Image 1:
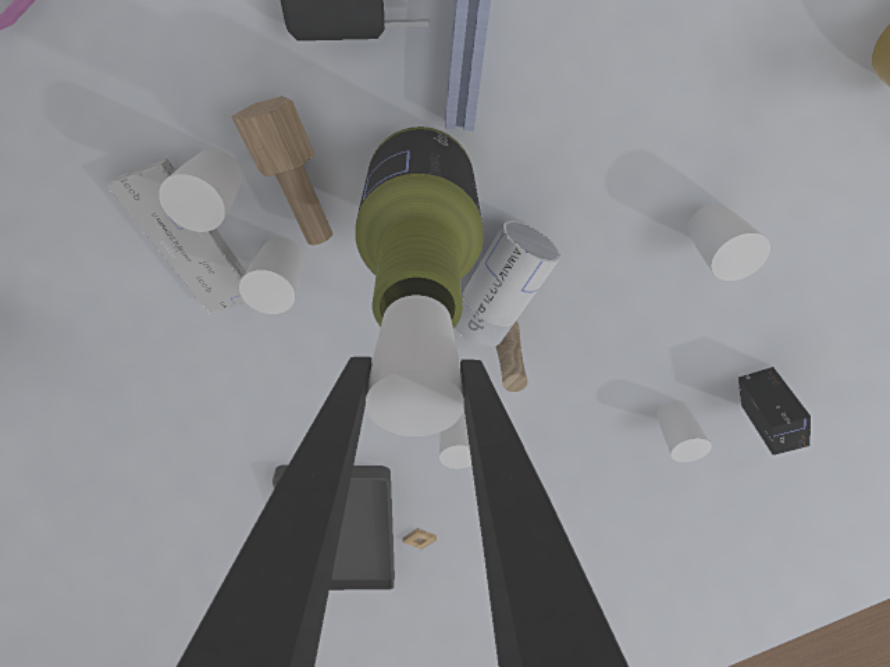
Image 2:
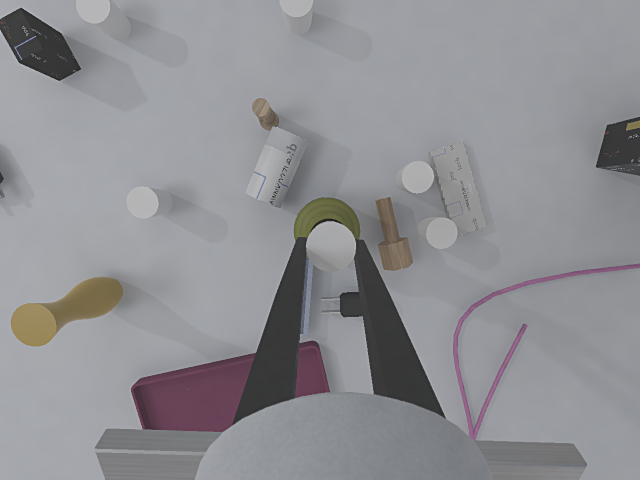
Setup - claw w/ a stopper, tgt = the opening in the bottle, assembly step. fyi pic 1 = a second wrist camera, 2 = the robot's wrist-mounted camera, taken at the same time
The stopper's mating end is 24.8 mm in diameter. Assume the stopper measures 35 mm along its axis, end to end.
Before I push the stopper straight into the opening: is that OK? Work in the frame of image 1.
Yes. It's lined up and straight, so slide it straight in.
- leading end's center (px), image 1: (417, 322)
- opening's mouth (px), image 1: (417, 308)
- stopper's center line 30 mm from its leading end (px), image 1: (415, 392)
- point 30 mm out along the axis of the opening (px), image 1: (415, 372)
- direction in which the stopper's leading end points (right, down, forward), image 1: [-0.03, -0.65, 0.76]
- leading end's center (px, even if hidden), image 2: (329, 239)
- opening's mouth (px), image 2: (328, 237)
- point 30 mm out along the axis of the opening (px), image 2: (330, 244)
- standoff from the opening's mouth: 7.5 mm
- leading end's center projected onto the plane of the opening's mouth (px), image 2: (328, 238)
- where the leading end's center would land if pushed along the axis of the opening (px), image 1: (417, 308)
